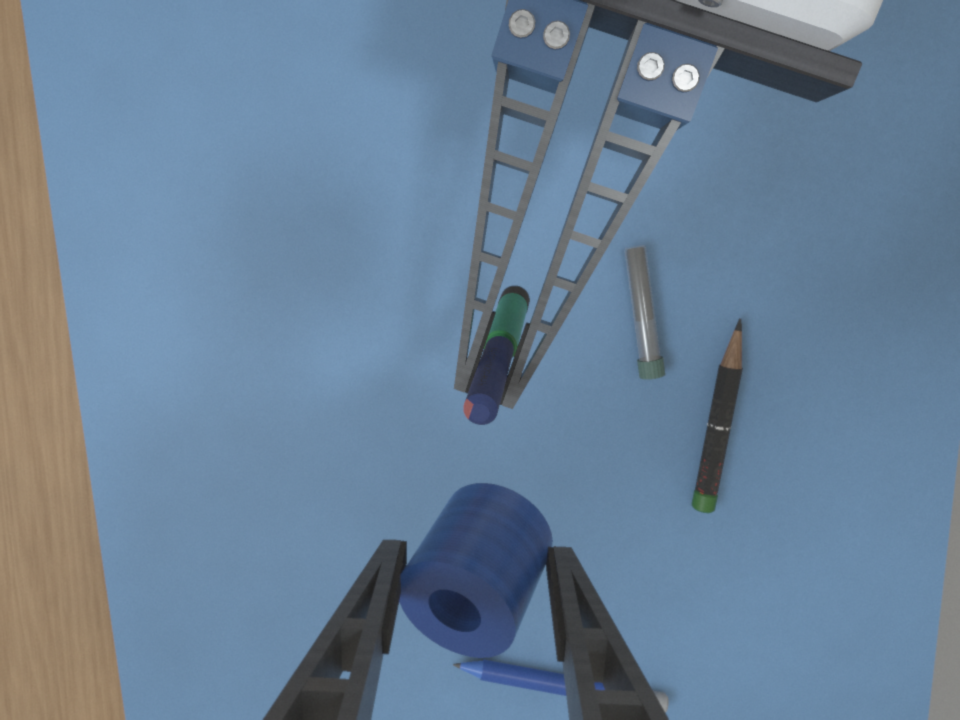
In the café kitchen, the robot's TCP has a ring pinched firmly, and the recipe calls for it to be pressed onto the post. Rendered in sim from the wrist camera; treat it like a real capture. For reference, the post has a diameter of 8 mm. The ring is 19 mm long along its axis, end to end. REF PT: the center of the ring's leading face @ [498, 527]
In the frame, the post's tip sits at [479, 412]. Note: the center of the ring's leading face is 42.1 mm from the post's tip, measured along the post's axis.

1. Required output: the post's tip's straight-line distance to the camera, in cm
16.1 cm
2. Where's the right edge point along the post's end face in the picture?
[489, 415]
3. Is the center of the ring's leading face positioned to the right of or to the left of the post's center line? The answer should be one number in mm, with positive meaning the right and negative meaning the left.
9.1
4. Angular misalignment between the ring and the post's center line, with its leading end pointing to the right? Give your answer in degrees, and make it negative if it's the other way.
12
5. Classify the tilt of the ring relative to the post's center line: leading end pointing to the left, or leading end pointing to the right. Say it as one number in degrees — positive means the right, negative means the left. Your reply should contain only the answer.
12
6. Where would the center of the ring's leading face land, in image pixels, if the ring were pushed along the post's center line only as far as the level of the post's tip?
[520, 417]
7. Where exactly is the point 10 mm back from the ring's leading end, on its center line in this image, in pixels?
[476, 569]
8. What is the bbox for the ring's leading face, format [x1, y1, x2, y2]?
[447, 481, 553, 570]
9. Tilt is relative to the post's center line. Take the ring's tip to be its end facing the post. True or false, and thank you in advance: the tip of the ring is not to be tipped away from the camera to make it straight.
False
